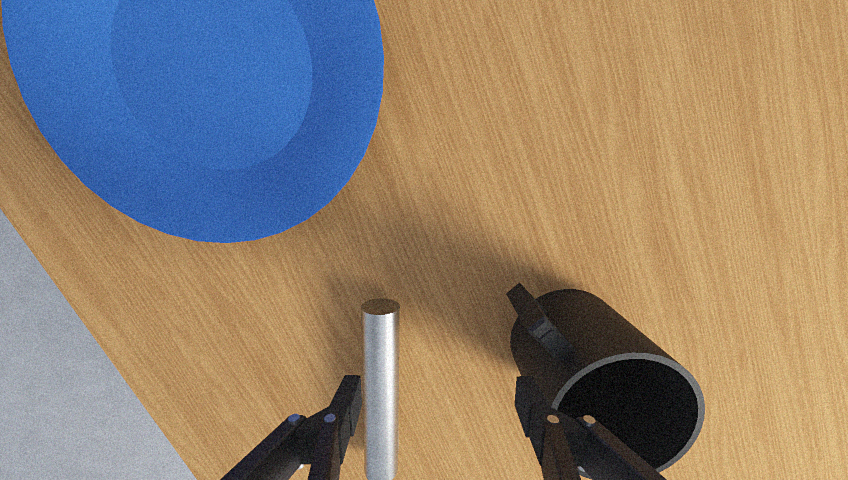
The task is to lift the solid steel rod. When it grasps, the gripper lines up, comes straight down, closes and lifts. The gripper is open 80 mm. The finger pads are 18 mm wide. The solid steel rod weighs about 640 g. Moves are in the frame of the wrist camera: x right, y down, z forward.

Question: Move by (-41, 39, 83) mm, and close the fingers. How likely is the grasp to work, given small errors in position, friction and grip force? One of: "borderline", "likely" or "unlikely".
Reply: likely

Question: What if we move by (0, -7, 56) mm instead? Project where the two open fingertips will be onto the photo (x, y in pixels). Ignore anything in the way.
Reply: (376, 343) and (493, 343)

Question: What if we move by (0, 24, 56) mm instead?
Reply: (376, 388) and (493, 389)

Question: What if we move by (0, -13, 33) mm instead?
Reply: (371, 346) and (500, 346)

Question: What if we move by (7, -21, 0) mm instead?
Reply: (375, 349) and (529, 350)

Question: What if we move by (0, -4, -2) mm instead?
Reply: (360, 383) and (516, 384)

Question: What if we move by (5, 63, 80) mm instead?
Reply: (387, 426) and (493, 427)

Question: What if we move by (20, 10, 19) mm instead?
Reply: (401, 392) and (541, 392)

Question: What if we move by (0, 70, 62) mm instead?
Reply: (377, 449) and (491, 450)
